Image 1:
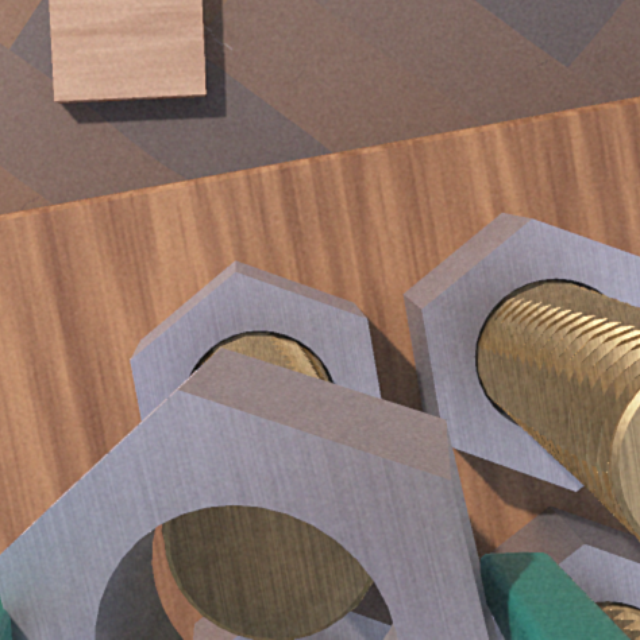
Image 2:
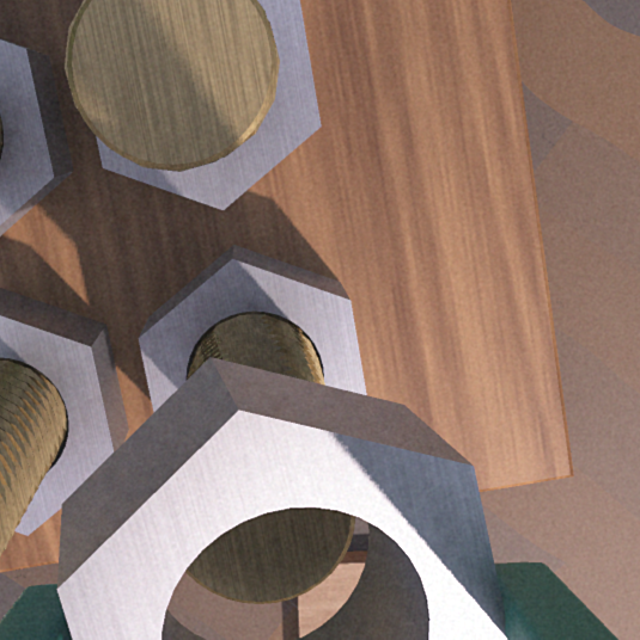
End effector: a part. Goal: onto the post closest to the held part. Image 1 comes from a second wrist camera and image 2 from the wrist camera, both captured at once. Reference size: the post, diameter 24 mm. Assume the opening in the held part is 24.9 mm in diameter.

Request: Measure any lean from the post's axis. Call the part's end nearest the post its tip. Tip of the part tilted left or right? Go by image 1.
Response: Right

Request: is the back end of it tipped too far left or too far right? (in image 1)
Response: left
